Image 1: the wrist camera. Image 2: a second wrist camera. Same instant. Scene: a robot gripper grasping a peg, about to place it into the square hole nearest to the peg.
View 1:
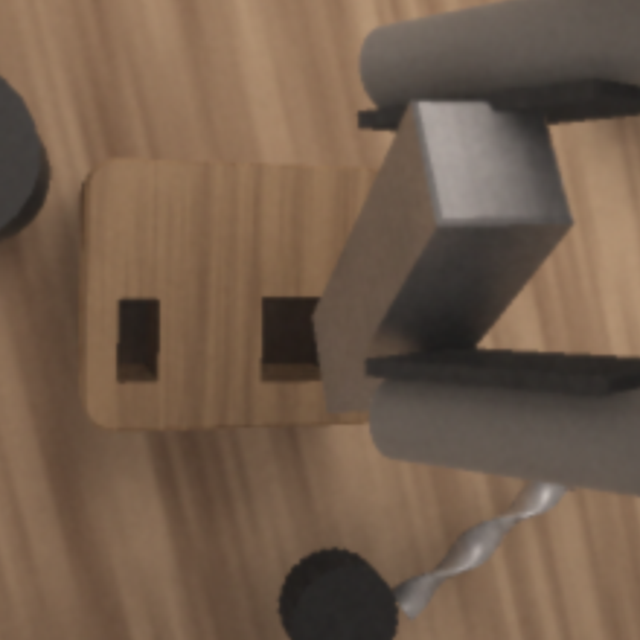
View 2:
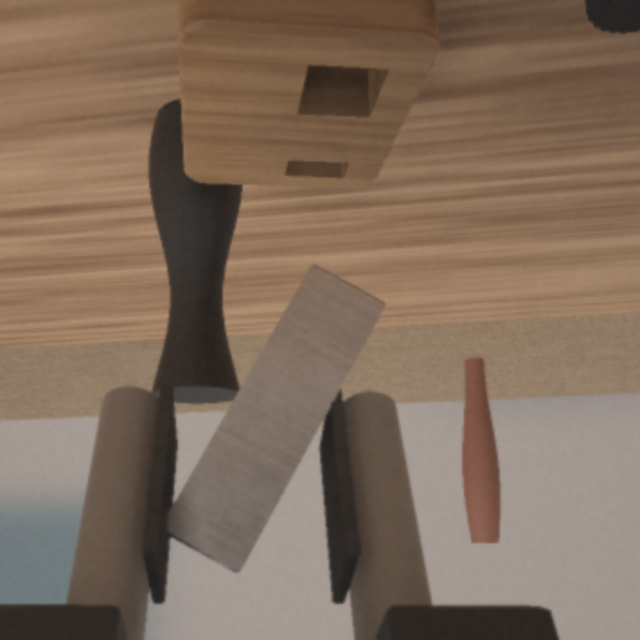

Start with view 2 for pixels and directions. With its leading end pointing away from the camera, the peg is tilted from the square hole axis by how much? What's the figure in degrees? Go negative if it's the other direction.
6

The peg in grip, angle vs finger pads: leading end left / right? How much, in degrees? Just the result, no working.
Right, 28°

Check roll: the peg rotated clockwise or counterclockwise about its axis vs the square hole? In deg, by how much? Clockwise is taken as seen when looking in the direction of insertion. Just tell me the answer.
Counterclockwise, 2°

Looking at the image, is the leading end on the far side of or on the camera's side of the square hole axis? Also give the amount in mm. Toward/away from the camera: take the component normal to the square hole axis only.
Camera's side, 1 mm

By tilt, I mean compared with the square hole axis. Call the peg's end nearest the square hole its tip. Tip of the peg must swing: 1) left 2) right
1

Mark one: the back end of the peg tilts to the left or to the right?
left
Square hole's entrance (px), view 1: (303, 339)
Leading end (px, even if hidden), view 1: (369, 362)
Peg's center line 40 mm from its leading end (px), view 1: (462, 209)
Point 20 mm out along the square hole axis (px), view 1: (332, 353)
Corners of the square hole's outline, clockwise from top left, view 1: (262, 297), (345, 297), (343, 381), (260, 382)
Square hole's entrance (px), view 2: (340, 92)
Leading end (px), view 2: (343, 296)
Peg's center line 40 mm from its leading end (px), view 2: (229, 499)
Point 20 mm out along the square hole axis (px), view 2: (344, 196)
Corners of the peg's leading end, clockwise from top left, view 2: (315, 264), (383, 301), (368, 325), (306, 291)
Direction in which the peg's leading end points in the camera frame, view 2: [0.48, -0.86, 0.17]
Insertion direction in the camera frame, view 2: [-0.02, -0.99, 0.14]
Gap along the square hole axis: 39 mm
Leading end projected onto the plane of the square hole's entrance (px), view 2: (336, 91)
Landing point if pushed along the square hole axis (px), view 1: (305, 334)
